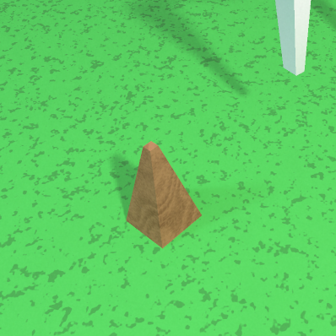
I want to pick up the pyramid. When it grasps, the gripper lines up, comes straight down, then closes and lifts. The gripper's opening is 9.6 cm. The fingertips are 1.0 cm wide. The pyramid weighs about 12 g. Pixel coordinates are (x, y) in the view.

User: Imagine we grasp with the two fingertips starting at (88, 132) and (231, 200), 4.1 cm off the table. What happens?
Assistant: It's held firmly, and lifts cleanly.
